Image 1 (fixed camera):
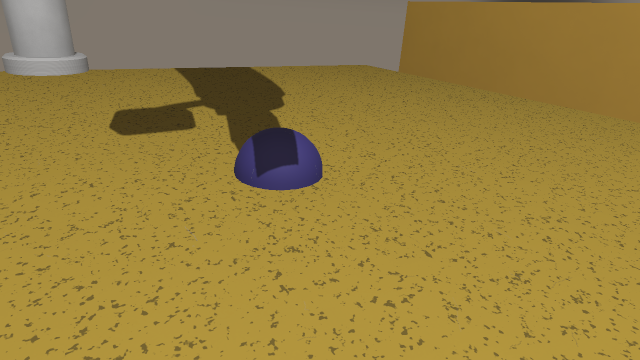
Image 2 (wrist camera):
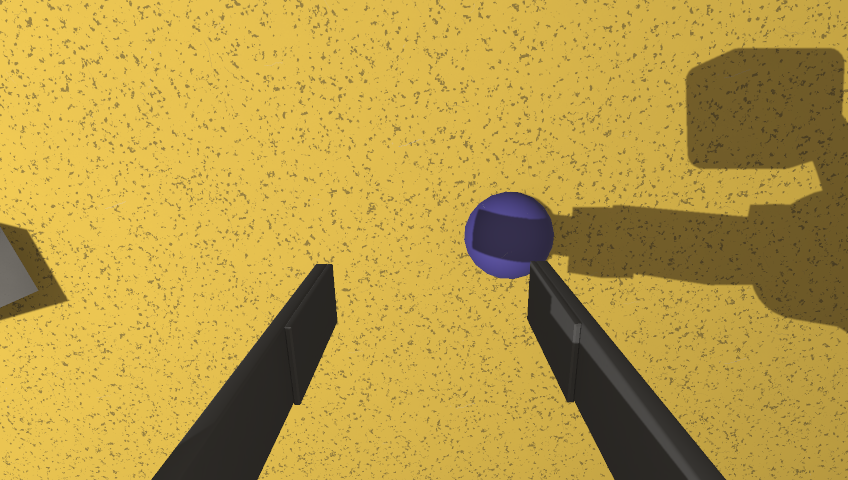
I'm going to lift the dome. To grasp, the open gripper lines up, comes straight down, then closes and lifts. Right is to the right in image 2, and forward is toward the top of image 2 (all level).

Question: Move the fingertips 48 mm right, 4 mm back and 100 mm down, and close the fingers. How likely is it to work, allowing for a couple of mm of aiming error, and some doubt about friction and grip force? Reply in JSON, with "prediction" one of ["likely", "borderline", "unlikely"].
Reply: {"prediction": "unlikely"}
